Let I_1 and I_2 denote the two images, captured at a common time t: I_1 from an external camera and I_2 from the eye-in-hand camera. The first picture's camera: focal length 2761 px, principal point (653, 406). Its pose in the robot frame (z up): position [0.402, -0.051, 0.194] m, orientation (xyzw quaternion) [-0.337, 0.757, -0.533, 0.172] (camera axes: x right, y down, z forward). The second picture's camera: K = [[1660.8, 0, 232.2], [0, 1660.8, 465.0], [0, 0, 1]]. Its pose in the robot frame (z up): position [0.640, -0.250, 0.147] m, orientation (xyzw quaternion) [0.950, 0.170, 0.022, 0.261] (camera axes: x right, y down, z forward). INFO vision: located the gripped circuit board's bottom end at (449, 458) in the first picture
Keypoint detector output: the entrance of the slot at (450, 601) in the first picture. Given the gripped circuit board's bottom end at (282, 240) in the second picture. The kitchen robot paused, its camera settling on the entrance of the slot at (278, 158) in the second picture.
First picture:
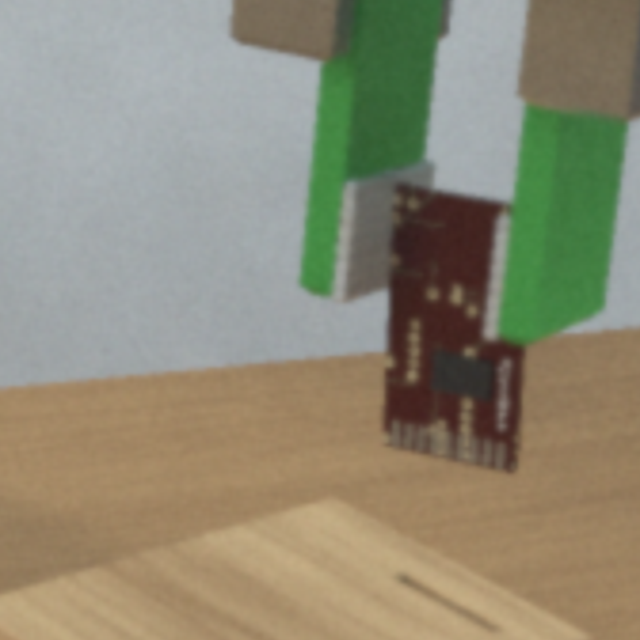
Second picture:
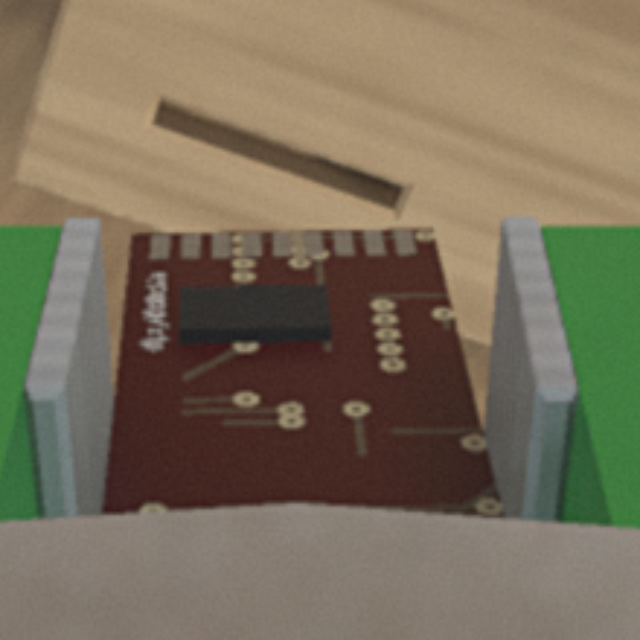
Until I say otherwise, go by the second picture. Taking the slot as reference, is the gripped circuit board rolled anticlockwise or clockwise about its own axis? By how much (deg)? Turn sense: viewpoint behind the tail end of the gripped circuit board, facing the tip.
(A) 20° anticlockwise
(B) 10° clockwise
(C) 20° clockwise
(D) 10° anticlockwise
A
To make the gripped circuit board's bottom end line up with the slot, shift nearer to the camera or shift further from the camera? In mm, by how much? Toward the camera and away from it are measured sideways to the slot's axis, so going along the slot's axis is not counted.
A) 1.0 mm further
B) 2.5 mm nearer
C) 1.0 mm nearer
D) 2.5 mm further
D
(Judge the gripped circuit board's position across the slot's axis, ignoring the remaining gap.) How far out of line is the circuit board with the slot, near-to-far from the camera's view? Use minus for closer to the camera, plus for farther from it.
-2.5 mm
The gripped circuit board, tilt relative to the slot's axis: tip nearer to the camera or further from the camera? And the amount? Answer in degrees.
3° nearer
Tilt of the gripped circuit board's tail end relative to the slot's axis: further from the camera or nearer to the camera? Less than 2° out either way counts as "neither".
further
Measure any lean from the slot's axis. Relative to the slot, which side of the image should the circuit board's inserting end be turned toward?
Right
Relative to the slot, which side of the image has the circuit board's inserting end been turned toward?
Left
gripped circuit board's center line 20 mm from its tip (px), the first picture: (456, 319)
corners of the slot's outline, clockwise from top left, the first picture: (396, 576), (408, 572), (506, 626), (494, 631)
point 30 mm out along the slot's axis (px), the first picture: (466, 405)
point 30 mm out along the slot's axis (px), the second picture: (267, 320)
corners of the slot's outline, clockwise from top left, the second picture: (159, 101), (404, 189), (394, 213), (150, 126)
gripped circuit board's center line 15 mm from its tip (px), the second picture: (289, 350)
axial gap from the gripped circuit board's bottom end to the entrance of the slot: 22.8 mm
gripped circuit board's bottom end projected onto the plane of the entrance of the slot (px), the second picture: (288, 128)
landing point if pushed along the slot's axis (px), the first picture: (437, 606)
